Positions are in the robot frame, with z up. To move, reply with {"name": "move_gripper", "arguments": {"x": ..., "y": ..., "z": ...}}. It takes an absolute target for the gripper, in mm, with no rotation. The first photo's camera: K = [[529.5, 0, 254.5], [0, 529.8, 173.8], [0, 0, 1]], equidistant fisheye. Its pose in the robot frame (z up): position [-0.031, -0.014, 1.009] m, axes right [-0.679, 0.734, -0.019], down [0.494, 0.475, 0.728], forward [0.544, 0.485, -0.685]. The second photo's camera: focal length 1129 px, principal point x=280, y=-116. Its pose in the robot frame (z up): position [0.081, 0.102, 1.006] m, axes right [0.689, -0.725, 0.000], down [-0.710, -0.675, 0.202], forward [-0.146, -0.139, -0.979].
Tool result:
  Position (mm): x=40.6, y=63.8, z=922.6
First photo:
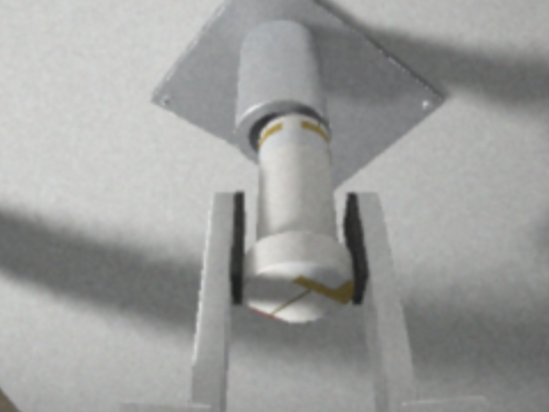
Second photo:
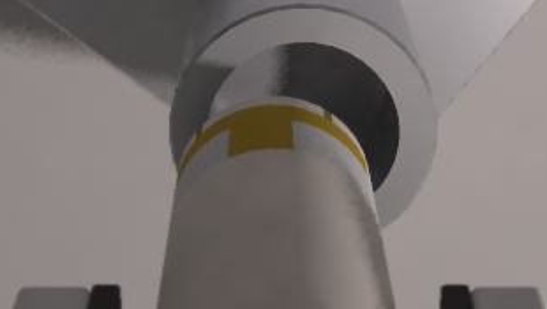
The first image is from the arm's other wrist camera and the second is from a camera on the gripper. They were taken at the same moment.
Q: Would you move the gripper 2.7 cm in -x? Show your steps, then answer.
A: Now at x=40.6, y=63.8, z=922.6
Move by x=-27.0, y=0.0, z=0.0
x: 40.6 - 27.0 = 13.6
y: 63.8 + 0.0 = 63.8
z: 922.6 + 0.0 = 922.6
Answer: {"name": "move_gripper", "arguments": {"x": 13.6, "y": 63.8, "z": 922.6}}
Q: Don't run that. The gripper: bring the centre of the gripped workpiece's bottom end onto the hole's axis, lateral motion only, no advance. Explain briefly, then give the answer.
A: Now at x=40.6, y=63.8, z=922.6
Move by x=4.7, y=0.0, z=0.0
x: 40.6 + 4.7 = 45.3
y: 63.8 + 0.0 = 63.8
z: 922.6 + 0.0 = 922.6
Answer: {"name": "move_gripper", "arguments": {"x": 45.3, "y": 63.8, "z": 922.6}}
